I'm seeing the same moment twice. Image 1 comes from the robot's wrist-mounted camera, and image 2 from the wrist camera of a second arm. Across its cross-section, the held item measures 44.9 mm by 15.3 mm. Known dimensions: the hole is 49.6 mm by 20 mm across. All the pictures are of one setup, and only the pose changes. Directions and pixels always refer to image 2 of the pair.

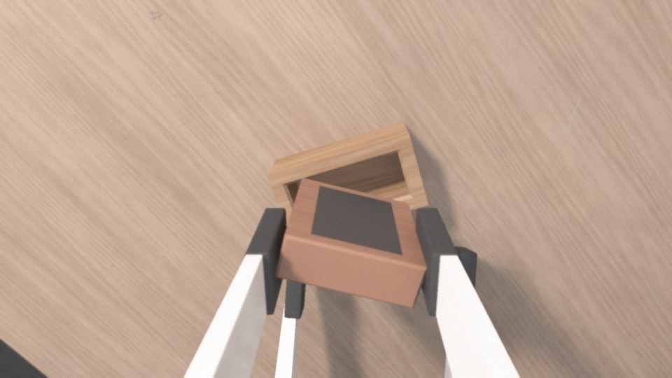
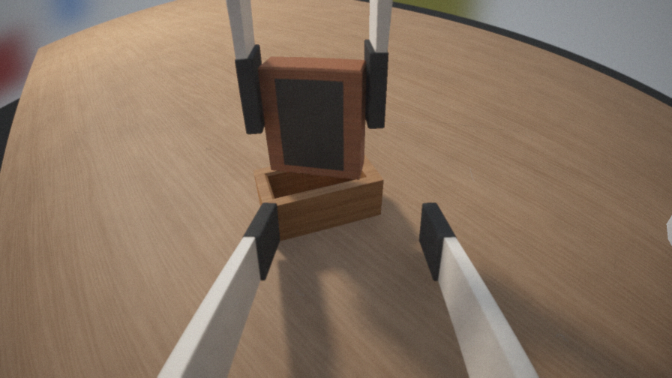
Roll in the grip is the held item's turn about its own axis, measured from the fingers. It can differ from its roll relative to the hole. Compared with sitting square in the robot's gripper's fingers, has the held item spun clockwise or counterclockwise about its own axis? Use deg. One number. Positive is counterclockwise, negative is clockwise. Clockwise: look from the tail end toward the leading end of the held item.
-14
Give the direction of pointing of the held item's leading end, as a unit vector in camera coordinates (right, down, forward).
[0.01, 0.77, 0.63]

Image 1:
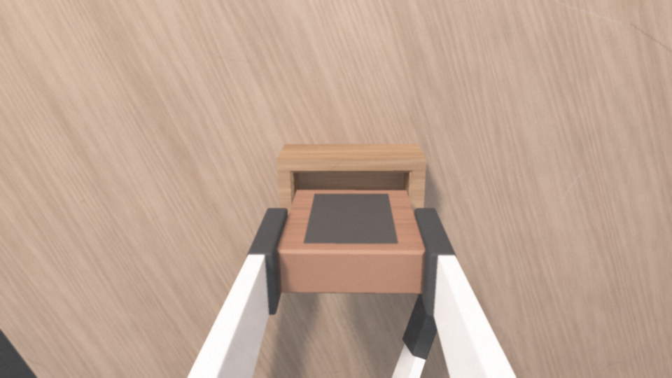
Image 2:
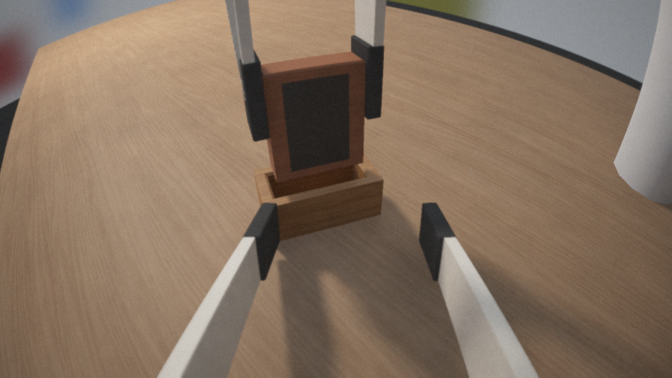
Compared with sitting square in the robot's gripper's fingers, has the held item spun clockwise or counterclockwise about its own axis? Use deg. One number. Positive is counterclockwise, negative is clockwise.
0
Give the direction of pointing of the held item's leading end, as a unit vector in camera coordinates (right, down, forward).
[0.02, 0.77, 0.63]

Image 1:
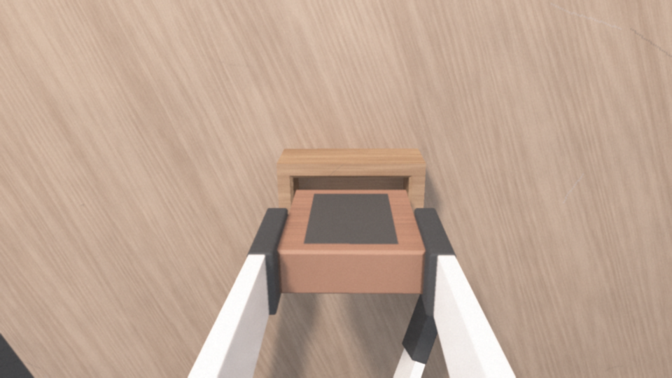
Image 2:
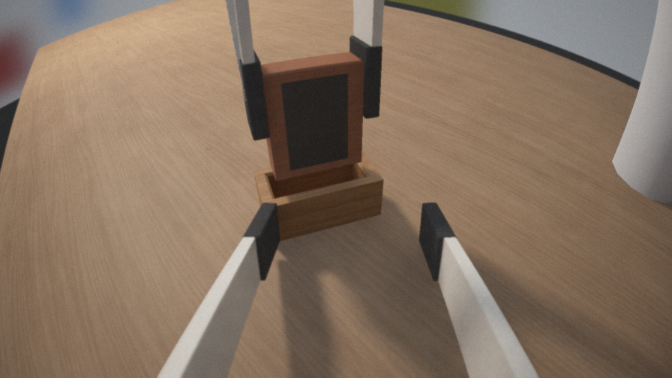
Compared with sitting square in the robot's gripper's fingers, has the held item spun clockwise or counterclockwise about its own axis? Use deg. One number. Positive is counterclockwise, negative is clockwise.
0
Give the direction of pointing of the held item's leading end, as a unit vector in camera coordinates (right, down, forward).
[0.01, 0.77, 0.63]

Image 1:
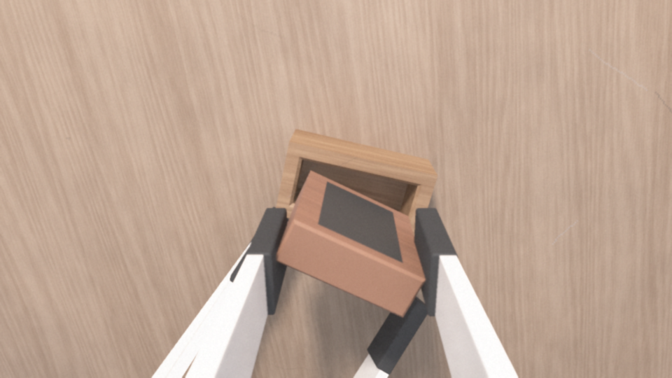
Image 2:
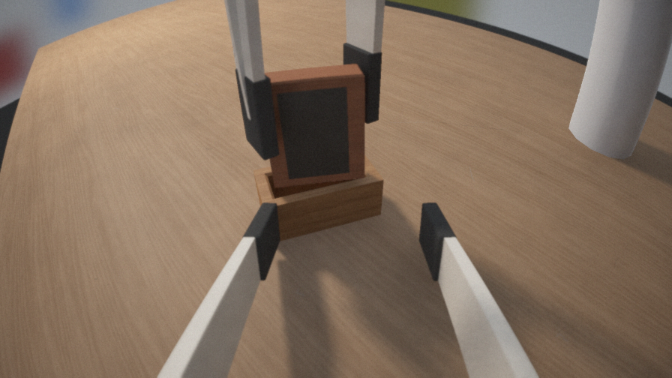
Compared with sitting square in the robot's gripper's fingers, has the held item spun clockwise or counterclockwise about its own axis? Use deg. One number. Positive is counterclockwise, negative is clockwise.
-26
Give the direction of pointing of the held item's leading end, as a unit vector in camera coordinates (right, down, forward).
[0.04, 0.78, 0.63]

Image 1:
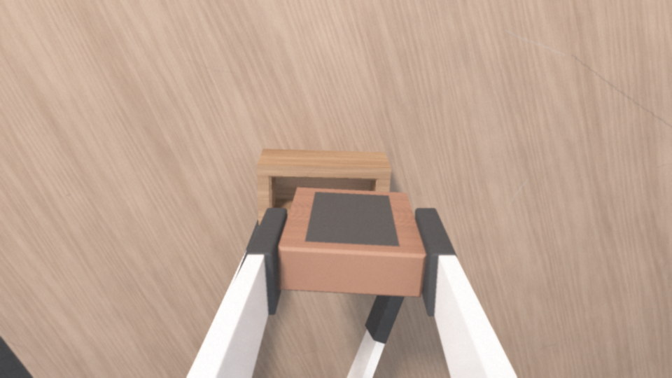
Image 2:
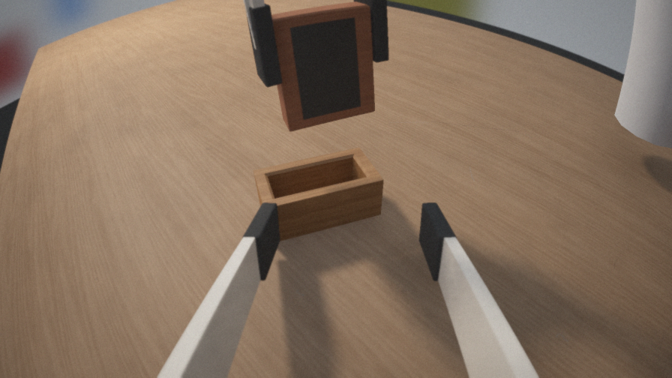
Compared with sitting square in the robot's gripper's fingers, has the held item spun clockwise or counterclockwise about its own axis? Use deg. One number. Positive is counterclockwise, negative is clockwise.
-3
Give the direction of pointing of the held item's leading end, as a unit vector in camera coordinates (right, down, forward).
[0.09, 0.78, 0.62]

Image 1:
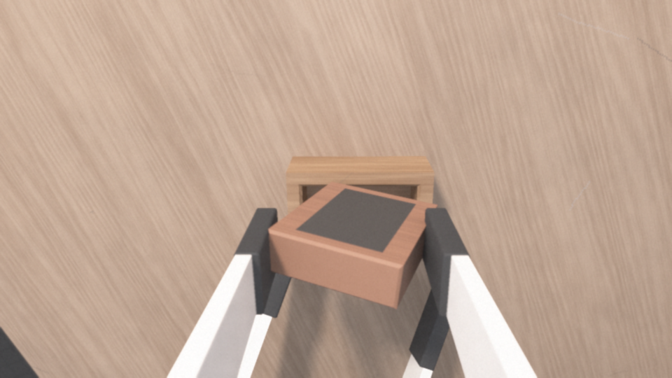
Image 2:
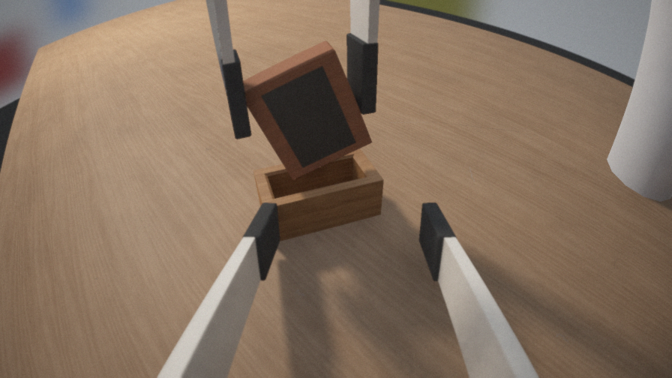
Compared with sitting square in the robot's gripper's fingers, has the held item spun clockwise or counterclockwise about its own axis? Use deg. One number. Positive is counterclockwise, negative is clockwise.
-6
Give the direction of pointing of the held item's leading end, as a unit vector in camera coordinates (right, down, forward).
[0.35, 0.66, 0.67]
